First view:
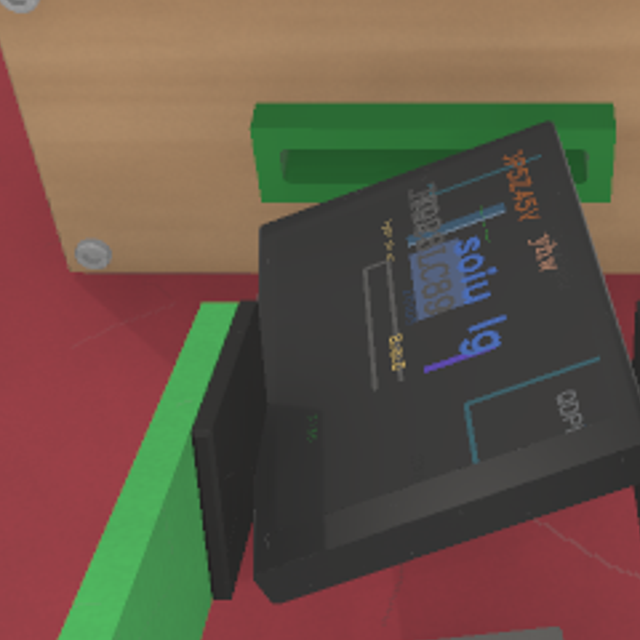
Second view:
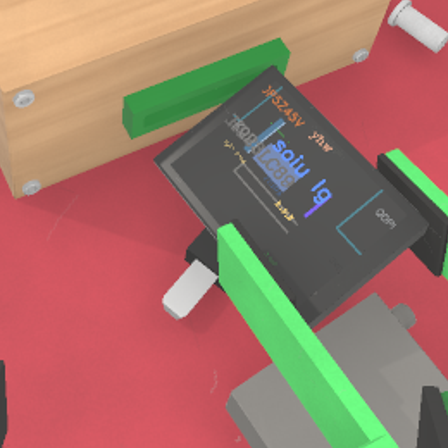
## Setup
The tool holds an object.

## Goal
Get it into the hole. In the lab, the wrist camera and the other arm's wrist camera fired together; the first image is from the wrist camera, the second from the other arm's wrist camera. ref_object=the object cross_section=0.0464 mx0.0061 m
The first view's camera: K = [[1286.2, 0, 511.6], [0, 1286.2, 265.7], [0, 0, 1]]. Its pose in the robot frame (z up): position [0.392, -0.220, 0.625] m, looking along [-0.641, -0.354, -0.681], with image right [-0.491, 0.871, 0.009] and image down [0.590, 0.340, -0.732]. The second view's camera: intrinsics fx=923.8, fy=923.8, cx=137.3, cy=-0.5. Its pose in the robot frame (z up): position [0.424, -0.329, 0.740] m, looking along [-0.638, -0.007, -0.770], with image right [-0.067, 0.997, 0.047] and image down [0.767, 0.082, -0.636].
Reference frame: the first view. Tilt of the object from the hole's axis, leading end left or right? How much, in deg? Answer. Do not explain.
7.2° left
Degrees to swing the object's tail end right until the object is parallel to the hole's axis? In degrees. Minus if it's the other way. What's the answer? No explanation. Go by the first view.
-7.2
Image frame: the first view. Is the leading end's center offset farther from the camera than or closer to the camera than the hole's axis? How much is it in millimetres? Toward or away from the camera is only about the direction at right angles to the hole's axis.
1.6 mm closer
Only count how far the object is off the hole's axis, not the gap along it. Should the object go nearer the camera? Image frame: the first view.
No
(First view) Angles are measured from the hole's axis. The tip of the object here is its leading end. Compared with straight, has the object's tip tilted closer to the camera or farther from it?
Farther from the camera.
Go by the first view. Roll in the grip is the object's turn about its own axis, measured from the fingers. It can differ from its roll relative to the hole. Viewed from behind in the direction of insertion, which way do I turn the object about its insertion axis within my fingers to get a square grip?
Clockwise
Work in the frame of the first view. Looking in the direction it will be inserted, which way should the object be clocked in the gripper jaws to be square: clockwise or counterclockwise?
Clockwise
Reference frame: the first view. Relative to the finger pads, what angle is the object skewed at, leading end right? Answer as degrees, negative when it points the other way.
-7.6
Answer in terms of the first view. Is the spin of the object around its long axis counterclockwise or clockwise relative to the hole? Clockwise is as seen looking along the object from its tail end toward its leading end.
Counterclockwise
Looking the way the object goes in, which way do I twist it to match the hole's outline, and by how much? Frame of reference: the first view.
Clockwise, 18.8°
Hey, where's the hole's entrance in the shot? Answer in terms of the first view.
(434, 166)
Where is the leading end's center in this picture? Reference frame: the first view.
(410, 188)
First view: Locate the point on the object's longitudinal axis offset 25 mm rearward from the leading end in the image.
(425, 295)
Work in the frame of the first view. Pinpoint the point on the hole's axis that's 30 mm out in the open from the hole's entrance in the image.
(427, 304)
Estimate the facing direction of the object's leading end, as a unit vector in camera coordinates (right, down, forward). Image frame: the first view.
[-0.14, -0.61, 0.78]
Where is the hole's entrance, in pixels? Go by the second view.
(211, 95)
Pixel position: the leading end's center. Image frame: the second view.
(215, 115)
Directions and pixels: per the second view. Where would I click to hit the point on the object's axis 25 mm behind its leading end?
(267, 174)
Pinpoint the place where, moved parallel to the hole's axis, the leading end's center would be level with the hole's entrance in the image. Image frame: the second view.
(203, 95)
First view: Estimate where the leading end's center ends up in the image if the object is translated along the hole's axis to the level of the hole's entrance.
(412, 156)
